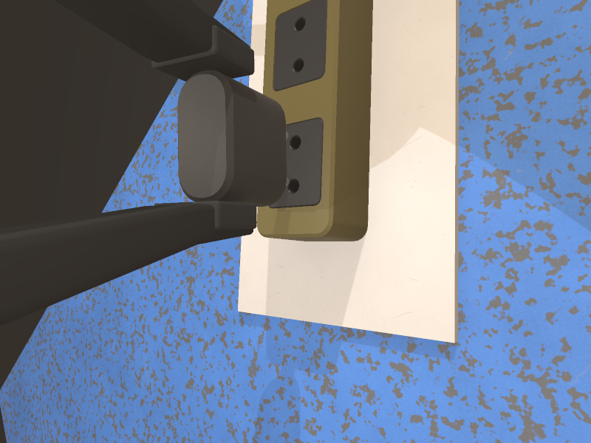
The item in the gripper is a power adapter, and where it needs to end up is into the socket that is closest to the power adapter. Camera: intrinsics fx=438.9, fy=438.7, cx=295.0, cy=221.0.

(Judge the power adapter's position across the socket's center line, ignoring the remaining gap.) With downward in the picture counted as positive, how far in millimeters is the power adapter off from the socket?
-1 mm
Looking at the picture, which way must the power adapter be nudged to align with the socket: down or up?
Down
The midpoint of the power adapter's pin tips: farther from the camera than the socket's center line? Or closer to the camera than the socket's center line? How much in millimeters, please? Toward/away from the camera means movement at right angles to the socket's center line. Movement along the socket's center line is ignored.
1 mm closer
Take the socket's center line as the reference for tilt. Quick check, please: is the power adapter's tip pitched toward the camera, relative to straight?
No
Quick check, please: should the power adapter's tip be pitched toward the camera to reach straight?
Yes
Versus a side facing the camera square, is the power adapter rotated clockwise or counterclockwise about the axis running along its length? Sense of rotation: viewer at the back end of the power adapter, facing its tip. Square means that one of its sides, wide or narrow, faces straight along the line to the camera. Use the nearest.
counterclockwise
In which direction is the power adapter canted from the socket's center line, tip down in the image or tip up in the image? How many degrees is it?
1 degree up
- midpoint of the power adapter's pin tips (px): [284, 158]
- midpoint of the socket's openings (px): [294, 164]
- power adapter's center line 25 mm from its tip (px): [252, 150]
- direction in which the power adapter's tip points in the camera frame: [0.44, 0.00, 0.90]
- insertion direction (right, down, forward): [0.64, 0.10, 0.76]
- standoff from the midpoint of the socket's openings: 7 mm
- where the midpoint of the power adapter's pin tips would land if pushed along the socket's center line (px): [295, 162]
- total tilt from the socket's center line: 15 degrees
